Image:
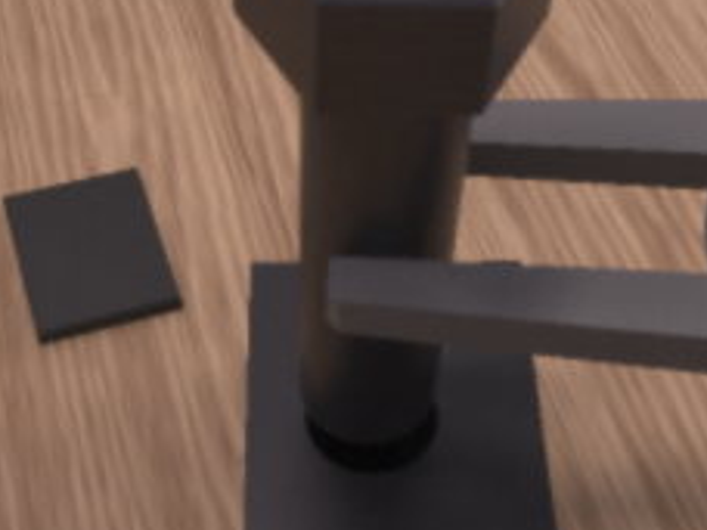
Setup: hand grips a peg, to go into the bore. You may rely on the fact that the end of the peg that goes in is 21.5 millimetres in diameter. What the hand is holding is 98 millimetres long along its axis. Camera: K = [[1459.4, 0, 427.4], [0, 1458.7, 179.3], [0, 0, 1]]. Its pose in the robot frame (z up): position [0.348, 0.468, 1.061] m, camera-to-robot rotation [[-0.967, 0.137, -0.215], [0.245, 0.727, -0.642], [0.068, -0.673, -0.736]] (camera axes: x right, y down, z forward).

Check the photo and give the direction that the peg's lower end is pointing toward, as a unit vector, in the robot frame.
[-0.01, -0.05, -1.00]

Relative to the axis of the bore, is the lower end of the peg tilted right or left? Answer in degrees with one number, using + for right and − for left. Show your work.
Lower end at (367, 387)
50 mm back along its center line: (381, 187)
If it were straight, that would be at (381, 173)
The difference has a component of 0.3 px right
At about 7.57 px/mm, that's 0.3 / 7.57 = 0.0 mm
Its tail end leans asin(0.0 / 50) = 0° that way
=> 0

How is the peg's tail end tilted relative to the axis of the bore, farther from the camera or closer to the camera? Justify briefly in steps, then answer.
Lower end at (367, 387)
50 mm back along its center line: (381, 187)
If it were straight, that would be at (381, 173)
The difference has a component of 14.0 px closer to the camera
At about 5.58 px/mm, that's 14.0 / 5.58 = 2.5 mm
Its tail end leans asin(2.5 / 50) = 3° that way, so its lower end points farther from the camera
=> Closer

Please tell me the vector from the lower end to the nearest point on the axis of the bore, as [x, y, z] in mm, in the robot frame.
[-0.8, 0.7, 0.0]

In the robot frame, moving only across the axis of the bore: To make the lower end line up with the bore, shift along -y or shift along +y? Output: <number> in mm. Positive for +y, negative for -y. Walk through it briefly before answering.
Move right ≈ 1.0 mm, along [-0.96, 0.28, 0.00]
Move farther from the camera ≈ -0.5 mm, along [-0.28, -0.96, 0.00]
y: 1.0 × 0.28 + -0.5 × -0.96 = 0.8 mm
=> 0.8

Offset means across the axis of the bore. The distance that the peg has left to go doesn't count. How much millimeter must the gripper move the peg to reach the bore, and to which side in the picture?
1.0 mm to the right

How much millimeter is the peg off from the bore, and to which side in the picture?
1.0 mm to the left

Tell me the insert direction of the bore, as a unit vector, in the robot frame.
[0.00, 0.00, -1.00]

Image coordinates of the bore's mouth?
(371, 415)

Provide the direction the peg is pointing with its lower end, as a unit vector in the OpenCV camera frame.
[-0.07, 0.64, 0.77]

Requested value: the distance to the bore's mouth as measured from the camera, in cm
23.9 cm

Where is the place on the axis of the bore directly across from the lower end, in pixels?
(373, 390)

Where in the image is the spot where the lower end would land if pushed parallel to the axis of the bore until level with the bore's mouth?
(365, 412)
